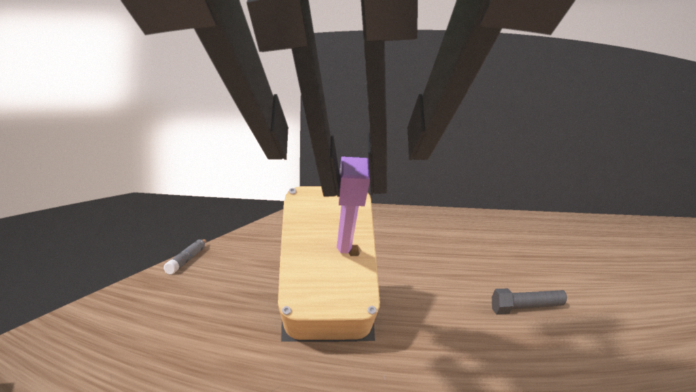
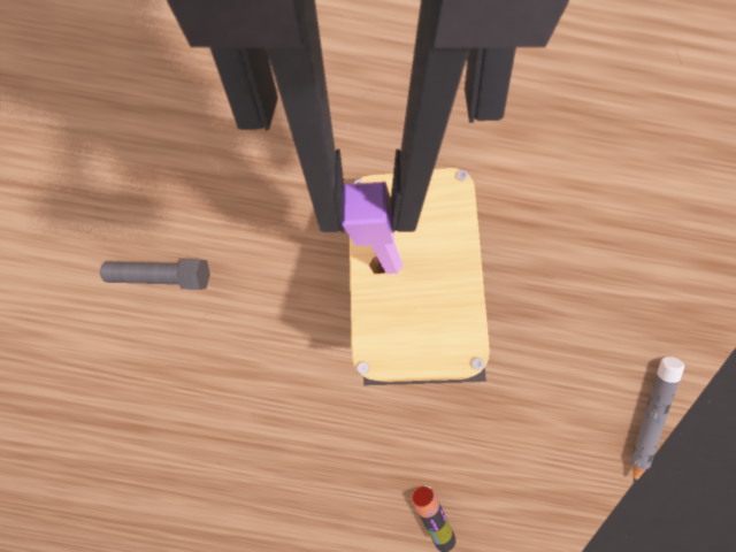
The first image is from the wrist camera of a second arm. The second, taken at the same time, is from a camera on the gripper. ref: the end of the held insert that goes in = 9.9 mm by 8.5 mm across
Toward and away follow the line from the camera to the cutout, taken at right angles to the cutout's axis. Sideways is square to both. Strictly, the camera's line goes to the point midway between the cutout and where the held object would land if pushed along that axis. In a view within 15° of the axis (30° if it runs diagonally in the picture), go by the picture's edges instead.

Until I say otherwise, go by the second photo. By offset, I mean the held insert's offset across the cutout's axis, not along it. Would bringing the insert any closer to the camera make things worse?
Yes
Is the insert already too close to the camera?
Yes
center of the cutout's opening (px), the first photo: [354, 250]
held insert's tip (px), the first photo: [344, 247]
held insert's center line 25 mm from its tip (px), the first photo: [347, 226]
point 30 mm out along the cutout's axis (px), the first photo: [358, 225]
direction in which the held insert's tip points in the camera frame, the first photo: [-0.08, 0.61, 0.79]
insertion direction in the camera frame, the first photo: [-0.06, 0.61, 0.79]
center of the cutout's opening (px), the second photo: [378, 265]
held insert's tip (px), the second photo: [392, 265]
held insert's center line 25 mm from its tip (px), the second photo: [385, 250]
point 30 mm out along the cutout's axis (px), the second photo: [369, 246]
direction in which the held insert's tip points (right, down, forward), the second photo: [0.16, 0.23, 0.96]
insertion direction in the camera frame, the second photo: [0.15, 0.24, 0.96]
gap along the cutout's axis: 2.0 mm
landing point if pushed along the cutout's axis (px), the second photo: [392, 266]
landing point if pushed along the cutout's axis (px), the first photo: [343, 249]
